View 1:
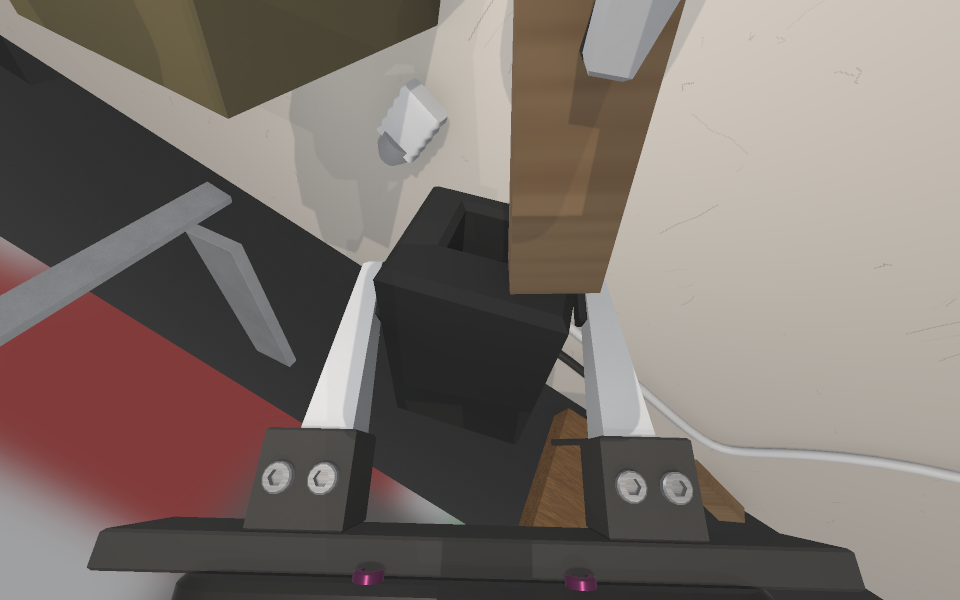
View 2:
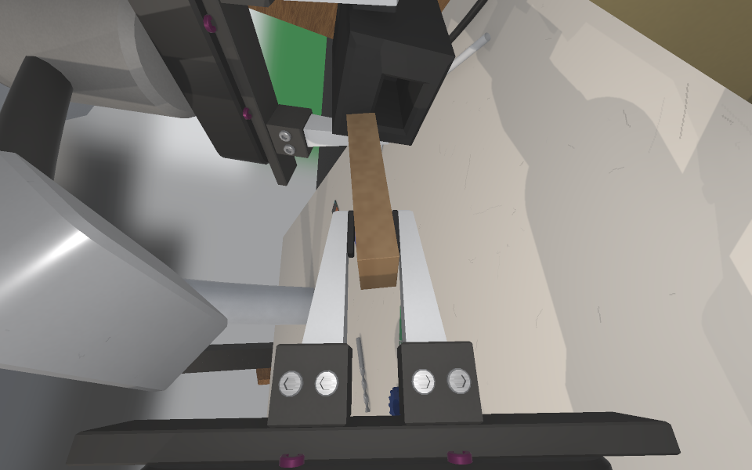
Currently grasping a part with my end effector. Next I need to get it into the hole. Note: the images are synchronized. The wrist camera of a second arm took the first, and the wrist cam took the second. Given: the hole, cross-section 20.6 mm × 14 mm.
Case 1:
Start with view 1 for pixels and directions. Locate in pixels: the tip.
(551, 274)
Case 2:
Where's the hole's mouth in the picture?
(500, 233)
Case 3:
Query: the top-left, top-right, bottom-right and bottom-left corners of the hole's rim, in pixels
(466, 205), (550, 226), (540, 266), (446, 242)
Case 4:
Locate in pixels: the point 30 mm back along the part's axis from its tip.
(573, 123)
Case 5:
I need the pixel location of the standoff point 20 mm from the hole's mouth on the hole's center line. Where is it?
(515, 150)
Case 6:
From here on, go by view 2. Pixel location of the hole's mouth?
(395, 107)
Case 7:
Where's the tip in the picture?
(361, 133)
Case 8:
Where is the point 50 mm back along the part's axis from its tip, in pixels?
(374, 237)
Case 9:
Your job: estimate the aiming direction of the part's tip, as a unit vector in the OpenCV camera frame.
[-0.10, -0.81, 0.58]
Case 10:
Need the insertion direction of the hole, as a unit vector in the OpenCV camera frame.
[-0.07, -0.88, 0.47]
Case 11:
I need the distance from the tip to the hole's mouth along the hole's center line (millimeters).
1 mm
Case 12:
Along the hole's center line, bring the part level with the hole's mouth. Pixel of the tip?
(361, 130)
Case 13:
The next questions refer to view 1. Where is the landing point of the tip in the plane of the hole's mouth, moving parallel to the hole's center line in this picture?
(550, 279)
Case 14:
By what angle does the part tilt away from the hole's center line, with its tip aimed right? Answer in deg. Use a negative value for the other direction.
7.6
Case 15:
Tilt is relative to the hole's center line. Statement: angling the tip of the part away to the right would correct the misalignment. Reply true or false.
false
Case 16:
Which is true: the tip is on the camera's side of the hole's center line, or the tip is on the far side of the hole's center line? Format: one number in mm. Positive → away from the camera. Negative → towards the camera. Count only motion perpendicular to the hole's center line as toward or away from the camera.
-10
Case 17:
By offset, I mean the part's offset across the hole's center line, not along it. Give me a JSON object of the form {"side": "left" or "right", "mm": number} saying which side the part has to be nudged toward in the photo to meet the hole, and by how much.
{"side": "left", "mm": 12}
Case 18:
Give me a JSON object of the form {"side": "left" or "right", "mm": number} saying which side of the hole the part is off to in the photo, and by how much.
{"side": "right", "mm": 12}
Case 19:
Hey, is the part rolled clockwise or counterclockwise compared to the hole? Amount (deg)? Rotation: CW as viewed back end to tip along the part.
Counterclockwise, 14.9°
